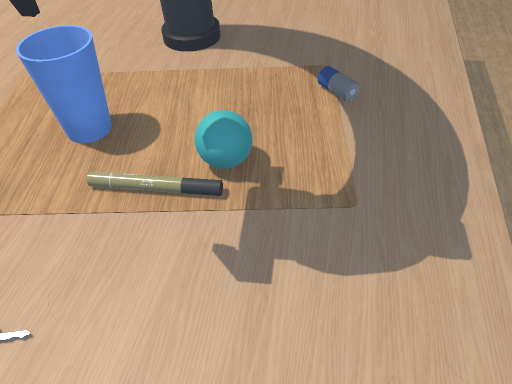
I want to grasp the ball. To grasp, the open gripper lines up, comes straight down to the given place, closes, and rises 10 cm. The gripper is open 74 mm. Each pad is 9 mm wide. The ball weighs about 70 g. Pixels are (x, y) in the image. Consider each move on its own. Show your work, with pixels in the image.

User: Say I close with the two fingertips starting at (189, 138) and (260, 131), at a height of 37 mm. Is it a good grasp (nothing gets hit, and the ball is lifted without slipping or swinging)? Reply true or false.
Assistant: Way in: clear.
The fingers overlap it by 24 mm from their tips.
Width at the pads: 58 mm
Once gripped, the pads press on it about 10° from head-on.
Weight: about 70 g
Center of mass: (223, 139), 1 mm horizontally from the middle of where it's gripped
The pads can hold that.
Answer: true

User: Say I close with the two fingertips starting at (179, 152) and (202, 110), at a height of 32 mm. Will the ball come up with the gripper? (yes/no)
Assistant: Way in: clear.
Between the pads: nothing. They close 3 mm to the side of it.
Answer: no

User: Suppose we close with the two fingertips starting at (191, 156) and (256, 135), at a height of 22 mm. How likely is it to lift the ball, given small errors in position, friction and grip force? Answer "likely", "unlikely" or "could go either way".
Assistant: Way in: clear.
The fingers overlap it by 39 mm from their tips.
Width at the pads: 60 mm
Once gripped, the pads press on it head-on.
Weight: about 70 g
Center of mass: (223, 139), 1 mm horizontally from the middle of where it's gripped
The pads can hold that.
Answer: likely
